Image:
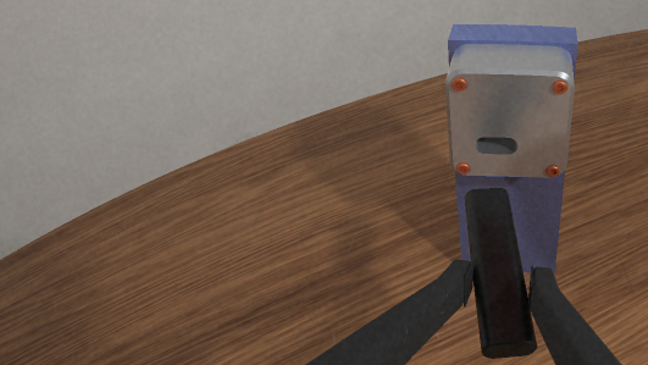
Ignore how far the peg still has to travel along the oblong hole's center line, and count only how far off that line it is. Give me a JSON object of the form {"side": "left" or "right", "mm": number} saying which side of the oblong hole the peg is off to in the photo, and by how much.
{"side": "left", "mm": 2}
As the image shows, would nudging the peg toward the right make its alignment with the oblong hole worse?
No
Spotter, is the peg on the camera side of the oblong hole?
No
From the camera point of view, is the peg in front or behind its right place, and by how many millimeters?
Behind, 8 mm
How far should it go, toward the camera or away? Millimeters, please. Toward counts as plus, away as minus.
+8 mm
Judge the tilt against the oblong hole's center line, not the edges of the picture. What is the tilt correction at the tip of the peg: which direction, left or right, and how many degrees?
Right, 9°
